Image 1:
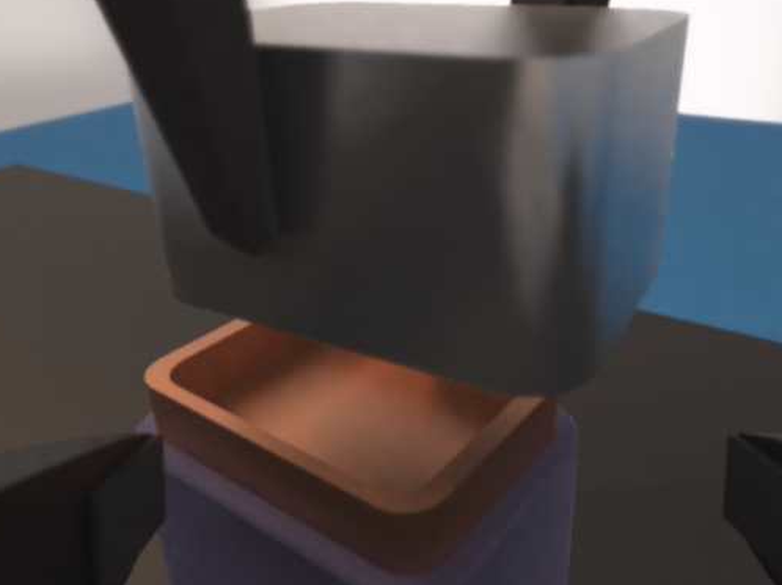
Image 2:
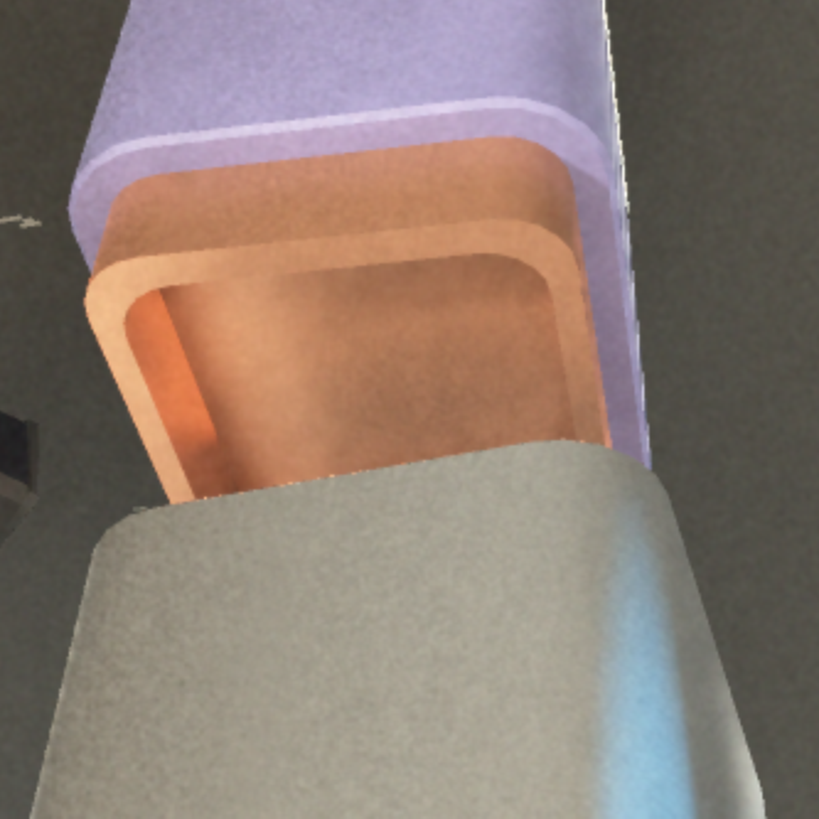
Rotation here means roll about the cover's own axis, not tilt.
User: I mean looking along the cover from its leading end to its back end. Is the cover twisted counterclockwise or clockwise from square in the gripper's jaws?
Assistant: Clockwise

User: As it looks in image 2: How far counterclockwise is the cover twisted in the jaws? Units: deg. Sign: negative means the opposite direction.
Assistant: 17

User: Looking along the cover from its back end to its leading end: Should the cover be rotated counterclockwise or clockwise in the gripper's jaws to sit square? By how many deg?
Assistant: 17 degrees clockwise
